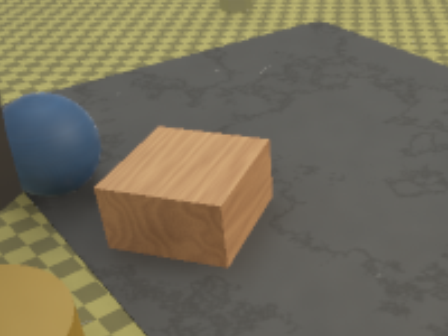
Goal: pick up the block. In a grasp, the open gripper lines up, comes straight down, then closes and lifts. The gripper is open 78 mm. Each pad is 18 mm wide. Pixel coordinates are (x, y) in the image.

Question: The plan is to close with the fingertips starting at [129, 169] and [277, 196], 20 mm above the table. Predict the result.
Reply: It's held firmly, and lifts cleanly.
